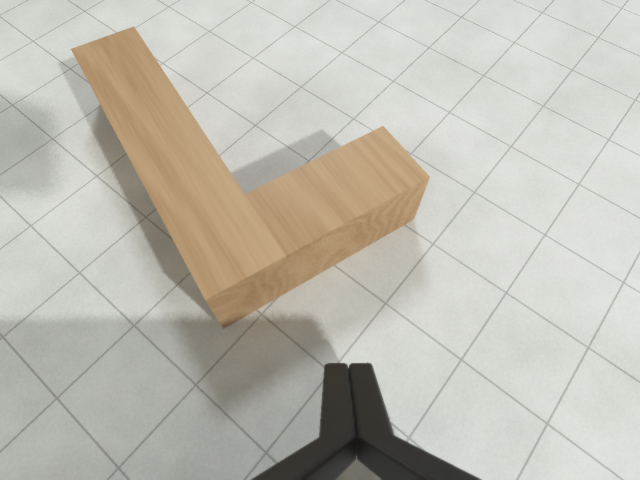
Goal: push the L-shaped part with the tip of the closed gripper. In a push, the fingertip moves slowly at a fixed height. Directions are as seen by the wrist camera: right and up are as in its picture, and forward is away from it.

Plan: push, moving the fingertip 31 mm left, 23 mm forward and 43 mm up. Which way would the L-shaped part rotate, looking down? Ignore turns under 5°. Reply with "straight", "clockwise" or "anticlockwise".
straight

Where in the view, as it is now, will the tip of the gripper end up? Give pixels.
[258, 237]

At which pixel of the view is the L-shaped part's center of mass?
[222, 176]

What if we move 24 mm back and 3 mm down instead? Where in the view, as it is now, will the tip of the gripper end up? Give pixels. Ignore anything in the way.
[354, 416]

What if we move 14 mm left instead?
[304, 375]

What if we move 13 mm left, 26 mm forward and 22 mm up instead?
[309, 293]

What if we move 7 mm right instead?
[371, 375]
